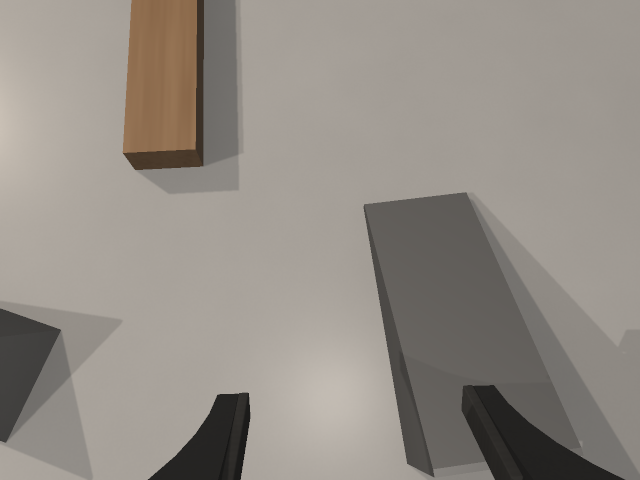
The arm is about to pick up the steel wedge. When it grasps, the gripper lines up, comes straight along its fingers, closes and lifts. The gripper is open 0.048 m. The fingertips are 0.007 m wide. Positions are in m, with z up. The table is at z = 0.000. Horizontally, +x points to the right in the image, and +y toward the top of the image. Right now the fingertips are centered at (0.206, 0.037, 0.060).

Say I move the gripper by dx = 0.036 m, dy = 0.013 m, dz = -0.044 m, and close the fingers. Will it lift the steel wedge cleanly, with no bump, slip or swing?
Yes

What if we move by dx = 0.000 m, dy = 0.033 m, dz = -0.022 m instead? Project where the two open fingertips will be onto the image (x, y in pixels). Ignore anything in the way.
(263, 283) and (431, 278)
